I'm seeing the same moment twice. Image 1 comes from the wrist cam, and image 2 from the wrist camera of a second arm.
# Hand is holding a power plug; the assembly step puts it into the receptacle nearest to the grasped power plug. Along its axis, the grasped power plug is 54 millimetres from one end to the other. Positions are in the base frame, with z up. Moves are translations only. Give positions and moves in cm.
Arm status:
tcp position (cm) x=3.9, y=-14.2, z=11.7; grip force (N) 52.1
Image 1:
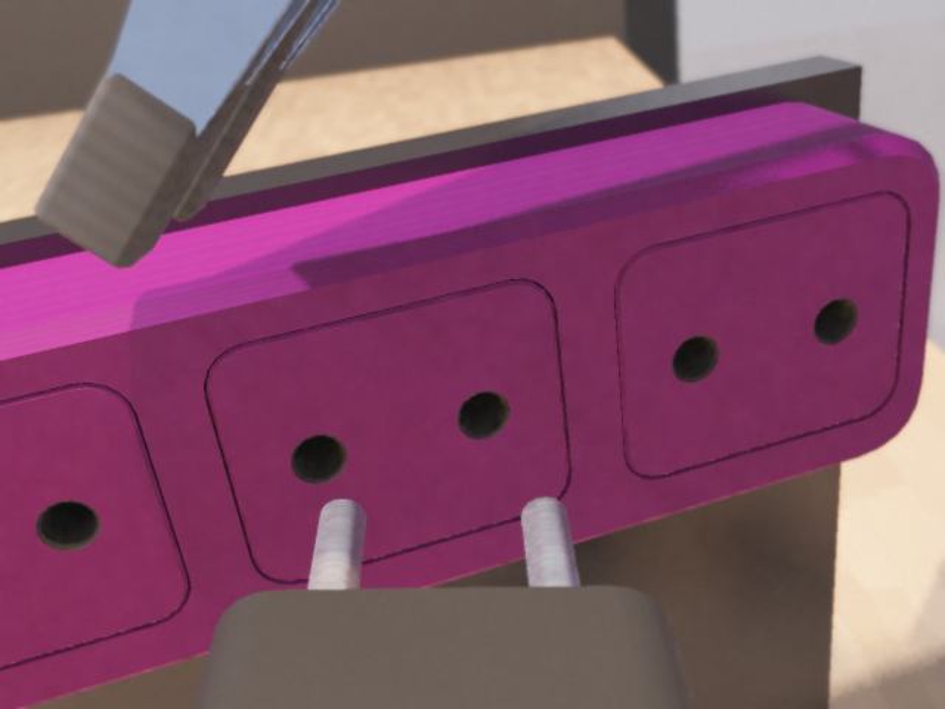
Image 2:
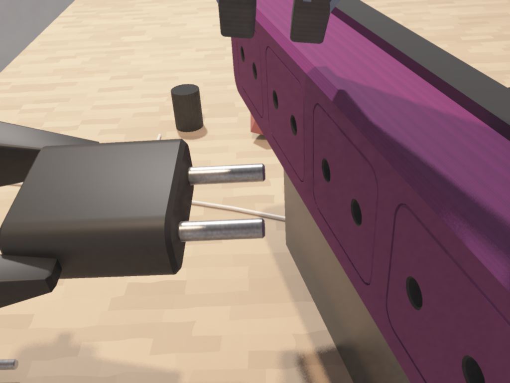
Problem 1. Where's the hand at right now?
x=3.9, y=-14.2, z=11.7
